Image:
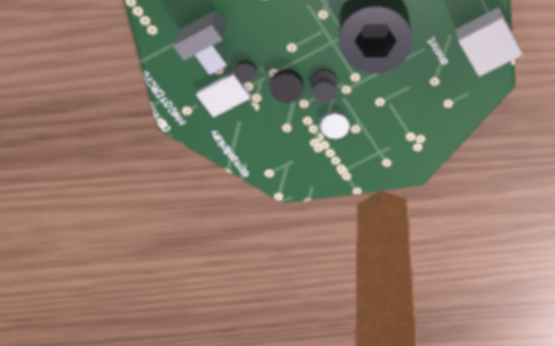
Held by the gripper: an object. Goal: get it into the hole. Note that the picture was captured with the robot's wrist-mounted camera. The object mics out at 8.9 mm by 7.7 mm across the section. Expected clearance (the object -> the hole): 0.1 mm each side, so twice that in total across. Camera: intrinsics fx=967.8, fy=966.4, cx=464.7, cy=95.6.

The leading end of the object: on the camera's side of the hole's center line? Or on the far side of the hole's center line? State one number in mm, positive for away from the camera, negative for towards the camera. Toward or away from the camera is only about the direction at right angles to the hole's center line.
0
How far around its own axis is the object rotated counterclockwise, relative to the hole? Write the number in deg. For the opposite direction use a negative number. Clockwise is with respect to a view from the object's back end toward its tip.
-23
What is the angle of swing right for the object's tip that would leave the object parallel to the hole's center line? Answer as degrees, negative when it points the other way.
-1
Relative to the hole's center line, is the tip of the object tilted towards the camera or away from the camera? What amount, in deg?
towards, 2°
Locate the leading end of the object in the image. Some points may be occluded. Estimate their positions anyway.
x=383, y=211
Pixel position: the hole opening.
x=375, y=41
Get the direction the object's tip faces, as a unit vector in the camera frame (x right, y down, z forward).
[-0.09, -0.50, 0.86]
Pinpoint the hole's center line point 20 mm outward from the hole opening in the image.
x=378, y=83
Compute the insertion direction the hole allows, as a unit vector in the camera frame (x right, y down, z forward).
[-0.11, -0.46, 0.88]
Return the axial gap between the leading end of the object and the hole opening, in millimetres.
63 mm
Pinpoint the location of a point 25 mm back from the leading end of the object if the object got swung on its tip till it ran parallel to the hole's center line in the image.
x=389, y=317
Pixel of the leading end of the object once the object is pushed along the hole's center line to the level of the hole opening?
x=373, y=42
